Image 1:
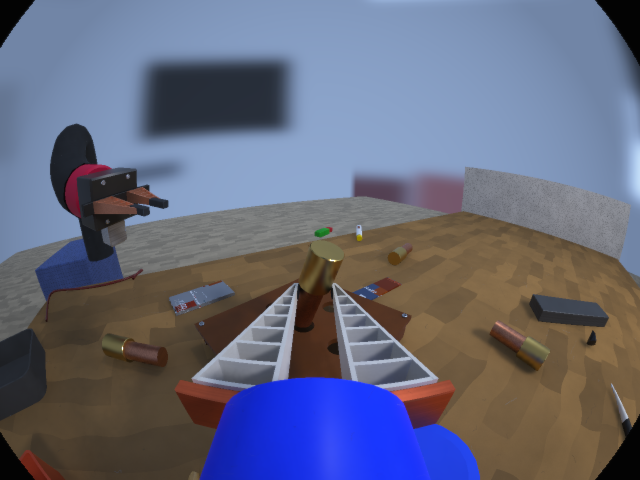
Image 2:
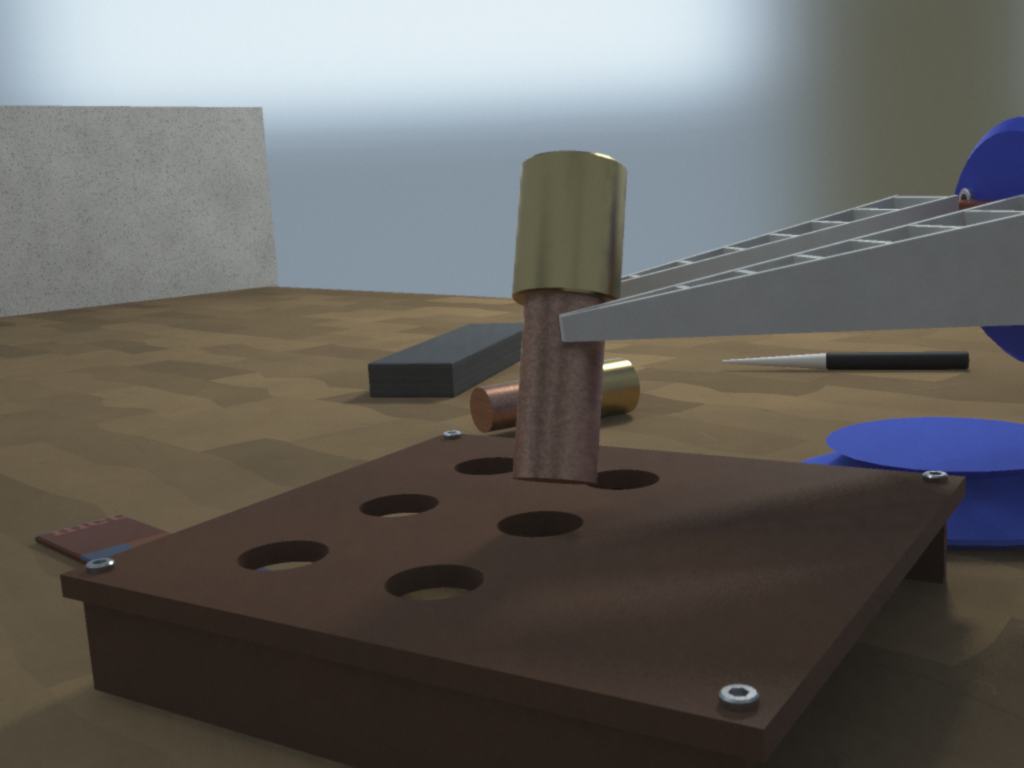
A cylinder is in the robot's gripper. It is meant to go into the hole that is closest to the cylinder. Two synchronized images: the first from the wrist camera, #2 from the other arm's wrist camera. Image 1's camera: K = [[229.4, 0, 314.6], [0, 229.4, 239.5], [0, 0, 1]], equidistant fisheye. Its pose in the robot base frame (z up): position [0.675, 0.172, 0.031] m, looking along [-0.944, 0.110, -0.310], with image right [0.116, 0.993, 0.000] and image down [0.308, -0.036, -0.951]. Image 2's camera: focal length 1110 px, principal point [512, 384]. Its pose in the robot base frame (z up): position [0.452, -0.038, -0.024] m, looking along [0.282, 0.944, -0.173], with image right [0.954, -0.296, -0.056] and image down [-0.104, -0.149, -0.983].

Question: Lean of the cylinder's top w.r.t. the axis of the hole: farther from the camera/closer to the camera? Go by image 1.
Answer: closer
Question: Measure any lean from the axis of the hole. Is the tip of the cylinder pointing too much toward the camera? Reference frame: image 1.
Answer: No
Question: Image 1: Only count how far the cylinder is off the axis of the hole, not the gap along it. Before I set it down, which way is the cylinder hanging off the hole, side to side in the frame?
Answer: Left
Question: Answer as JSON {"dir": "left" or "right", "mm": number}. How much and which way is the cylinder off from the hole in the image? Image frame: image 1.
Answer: {"dir": "left", "mm": 1.7}
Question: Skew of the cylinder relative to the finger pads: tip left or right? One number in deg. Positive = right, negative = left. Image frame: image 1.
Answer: -16
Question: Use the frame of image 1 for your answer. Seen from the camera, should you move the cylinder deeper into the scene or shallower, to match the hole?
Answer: Deeper
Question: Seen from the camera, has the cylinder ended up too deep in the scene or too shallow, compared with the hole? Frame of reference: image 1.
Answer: Too shallow
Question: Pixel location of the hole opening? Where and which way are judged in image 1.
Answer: [303, 325]
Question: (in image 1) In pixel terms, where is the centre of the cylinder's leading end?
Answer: [301, 319]
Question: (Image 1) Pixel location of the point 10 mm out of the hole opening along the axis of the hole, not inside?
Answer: [303, 316]
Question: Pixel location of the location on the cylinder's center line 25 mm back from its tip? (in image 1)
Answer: [309, 298]
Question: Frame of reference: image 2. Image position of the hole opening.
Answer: [540, 523]
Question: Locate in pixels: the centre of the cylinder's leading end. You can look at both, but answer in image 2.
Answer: [554, 481]
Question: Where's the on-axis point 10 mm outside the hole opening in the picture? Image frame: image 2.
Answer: [537, 478]
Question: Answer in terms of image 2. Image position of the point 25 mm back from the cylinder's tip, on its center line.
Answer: [561, 364]
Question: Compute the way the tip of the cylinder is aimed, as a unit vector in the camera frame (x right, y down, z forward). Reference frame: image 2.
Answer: [-0.07, 0.99, -0.14]
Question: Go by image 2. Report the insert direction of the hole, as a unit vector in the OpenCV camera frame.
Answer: [0.06, 0.98, 0.17]
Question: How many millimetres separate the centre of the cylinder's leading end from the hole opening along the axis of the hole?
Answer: 9.4 mm
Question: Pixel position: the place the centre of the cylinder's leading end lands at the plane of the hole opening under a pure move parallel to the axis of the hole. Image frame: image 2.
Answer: [556, 523]
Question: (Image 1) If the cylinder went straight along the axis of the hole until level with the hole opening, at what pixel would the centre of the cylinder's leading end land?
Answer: [301, 327]
